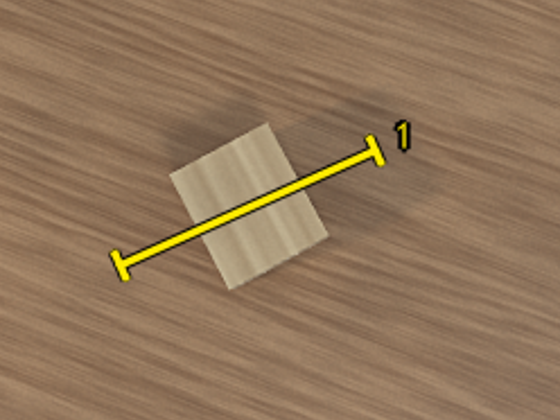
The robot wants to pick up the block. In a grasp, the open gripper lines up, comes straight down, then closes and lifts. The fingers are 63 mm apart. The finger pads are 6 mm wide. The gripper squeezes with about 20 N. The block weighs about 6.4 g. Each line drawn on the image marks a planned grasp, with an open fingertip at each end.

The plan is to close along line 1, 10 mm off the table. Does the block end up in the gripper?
Yes
